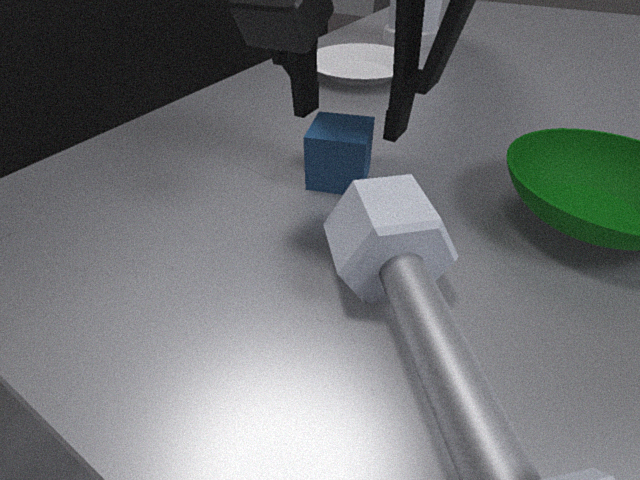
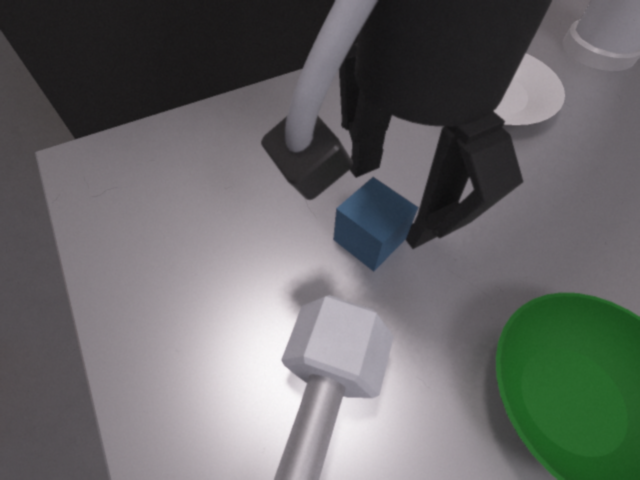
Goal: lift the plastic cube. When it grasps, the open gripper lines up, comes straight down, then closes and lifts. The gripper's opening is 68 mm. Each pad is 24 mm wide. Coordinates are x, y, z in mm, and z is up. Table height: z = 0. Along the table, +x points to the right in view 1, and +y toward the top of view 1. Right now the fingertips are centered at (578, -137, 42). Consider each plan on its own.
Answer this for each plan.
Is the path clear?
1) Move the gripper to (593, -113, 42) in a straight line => Yes
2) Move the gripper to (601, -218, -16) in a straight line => No
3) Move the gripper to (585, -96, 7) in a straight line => Yes
